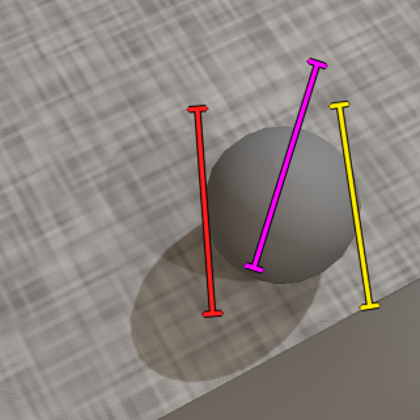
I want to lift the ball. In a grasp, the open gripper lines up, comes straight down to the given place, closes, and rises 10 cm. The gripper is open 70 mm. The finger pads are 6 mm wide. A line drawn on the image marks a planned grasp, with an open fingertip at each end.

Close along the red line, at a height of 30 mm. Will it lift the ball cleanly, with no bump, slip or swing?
No
